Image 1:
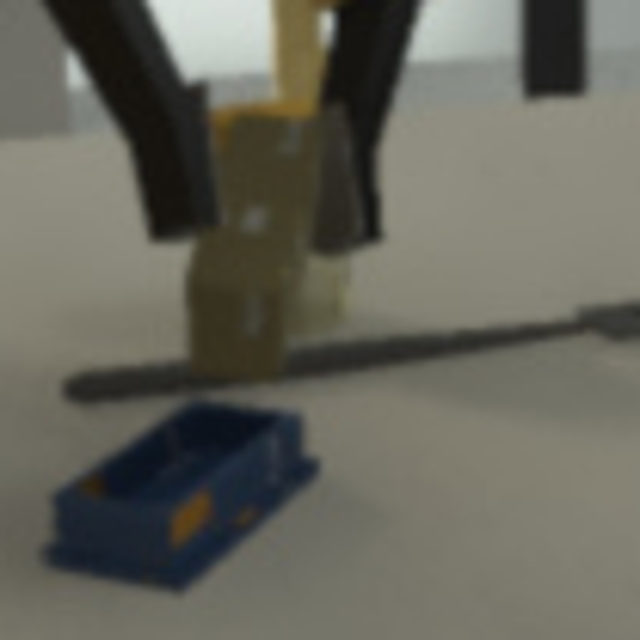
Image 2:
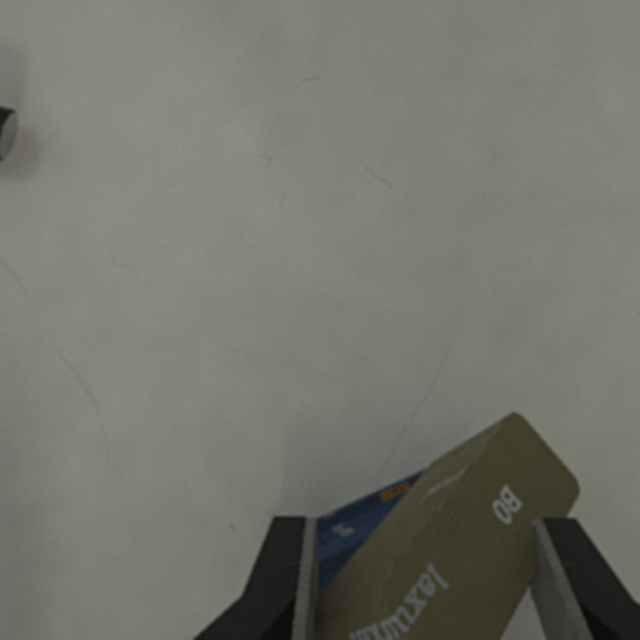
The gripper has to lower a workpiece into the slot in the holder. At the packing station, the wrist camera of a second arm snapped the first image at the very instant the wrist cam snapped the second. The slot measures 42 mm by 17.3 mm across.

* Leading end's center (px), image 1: (254, 288)
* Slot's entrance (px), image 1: (182, 452)
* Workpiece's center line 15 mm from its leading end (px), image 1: (256, 221)
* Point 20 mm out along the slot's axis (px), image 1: (174, 336)
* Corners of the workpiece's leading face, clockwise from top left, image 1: (233, 199), (318, 211), (278, 386), (184, 372)
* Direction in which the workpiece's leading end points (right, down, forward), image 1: [-0.07, 0.74, 0.67]
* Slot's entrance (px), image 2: (424, 566)
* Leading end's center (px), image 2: (406, 571)
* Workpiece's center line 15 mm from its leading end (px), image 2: (468, 543)
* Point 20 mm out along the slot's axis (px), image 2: (470, 597)
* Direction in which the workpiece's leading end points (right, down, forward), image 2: [-0.48, 0.59, 0.65]
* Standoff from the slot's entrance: 2.60 cm
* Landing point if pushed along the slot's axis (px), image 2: (358, 536)
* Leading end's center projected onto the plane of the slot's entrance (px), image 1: (263, 438)

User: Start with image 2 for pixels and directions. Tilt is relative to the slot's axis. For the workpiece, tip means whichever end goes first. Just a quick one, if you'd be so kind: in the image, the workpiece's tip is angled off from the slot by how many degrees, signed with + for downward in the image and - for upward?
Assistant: +24°

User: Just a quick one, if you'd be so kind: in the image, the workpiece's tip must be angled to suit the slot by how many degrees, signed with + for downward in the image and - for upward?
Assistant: -24°

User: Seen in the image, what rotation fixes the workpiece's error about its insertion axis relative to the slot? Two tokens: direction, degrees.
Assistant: clockwise 16

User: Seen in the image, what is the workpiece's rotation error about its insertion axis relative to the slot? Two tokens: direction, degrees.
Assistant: anticlockwise 16

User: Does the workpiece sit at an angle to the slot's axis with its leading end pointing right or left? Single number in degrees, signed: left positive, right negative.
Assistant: 17

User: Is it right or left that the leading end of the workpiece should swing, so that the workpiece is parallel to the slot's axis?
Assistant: Right

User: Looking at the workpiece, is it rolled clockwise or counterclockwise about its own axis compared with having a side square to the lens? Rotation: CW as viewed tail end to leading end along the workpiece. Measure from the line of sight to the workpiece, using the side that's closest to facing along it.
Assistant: Counterclockwise

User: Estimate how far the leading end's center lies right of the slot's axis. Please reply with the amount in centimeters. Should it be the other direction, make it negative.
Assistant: -1.26

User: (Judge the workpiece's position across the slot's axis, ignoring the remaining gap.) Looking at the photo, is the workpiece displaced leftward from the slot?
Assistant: Yes

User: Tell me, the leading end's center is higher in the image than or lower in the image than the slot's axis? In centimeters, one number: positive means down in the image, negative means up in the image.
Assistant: -0.56

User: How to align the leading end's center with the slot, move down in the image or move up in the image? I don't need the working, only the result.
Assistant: Down

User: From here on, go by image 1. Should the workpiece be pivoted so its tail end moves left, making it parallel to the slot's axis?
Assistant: Yes

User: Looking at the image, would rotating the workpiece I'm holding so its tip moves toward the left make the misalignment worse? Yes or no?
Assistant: Yes
